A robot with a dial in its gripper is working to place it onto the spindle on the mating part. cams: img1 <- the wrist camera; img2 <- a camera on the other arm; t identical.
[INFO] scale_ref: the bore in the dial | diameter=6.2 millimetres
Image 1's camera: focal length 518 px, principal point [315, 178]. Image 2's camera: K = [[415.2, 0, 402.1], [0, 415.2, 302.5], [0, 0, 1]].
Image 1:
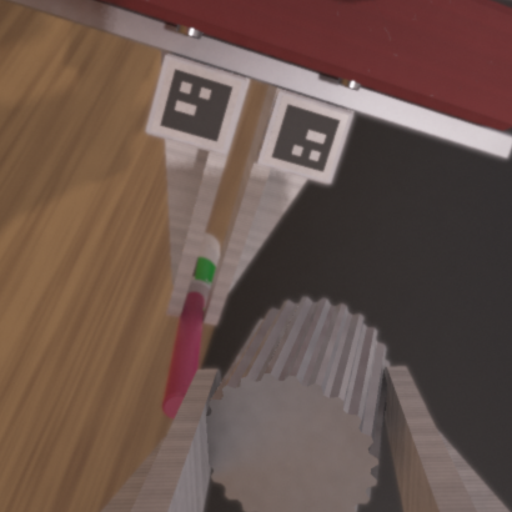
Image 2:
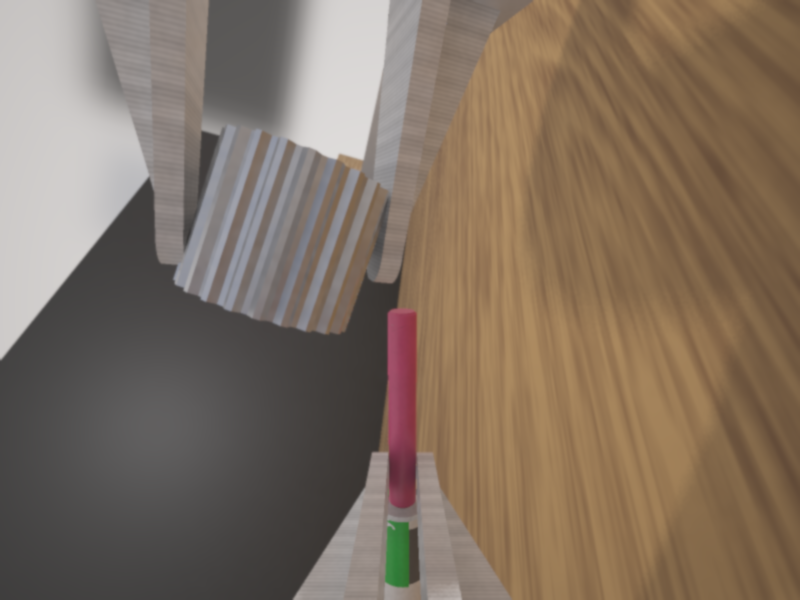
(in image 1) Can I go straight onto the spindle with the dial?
Not yet. Swing the dial's tail end 21 degrees right, pivoting on its leading end. Shift the dial 0.0259 m left and 0.0101 m away from the camera. Then push it straight on.
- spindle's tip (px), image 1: [177, 407]
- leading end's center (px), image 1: [317, 362]
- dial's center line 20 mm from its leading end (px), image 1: [289, 442]
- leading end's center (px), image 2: [265, 304]
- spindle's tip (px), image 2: [402, 310]
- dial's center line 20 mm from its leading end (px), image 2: [306, 182]
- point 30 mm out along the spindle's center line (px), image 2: [402, 154]
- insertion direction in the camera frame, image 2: [0.00, 0.98, 0.18]
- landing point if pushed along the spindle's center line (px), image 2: [267, 333]
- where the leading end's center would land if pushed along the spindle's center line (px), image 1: [313, 347]
